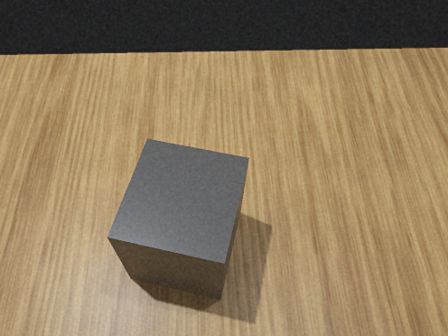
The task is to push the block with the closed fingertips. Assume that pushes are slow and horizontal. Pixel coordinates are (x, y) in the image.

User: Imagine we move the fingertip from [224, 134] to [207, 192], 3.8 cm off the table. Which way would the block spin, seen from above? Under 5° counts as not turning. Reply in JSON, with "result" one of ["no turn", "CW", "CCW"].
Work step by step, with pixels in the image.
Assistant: In the image, it goes mostly down.
The center of mass is at [185, 222]. Projected to the push's height, it's at [184, 210].
The push's line passes right of the center of mass.
Pushing down, right of the center of mass, turns it clockwise.
Answer: {"result": "CW"}
